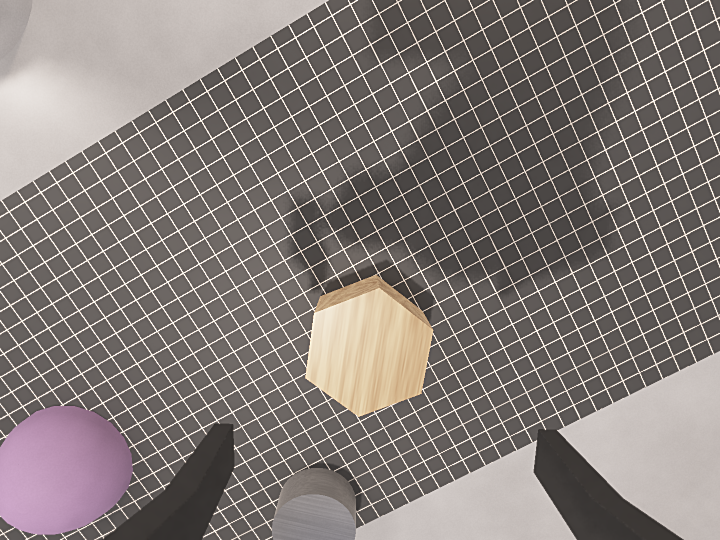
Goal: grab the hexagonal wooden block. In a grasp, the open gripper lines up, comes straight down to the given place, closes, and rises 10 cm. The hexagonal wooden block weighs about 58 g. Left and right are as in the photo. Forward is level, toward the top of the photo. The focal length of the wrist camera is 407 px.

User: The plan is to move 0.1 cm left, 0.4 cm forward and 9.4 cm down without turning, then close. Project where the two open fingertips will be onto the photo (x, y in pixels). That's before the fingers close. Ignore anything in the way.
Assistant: [285, 328] and [457, 332]

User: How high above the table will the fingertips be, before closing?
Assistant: 1.8 cm

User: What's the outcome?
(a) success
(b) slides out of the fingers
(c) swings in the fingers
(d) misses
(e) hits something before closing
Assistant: a

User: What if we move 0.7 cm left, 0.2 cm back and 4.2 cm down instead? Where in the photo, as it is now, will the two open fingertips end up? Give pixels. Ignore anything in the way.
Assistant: [247, 385] and [471, 390]

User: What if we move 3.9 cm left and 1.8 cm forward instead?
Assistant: [93, 388] and [405, 394]

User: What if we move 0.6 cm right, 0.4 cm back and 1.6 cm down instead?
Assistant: [266, 428] and [530, 433]

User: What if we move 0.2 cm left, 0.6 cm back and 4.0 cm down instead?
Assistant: [259, 400] and [485, 404]
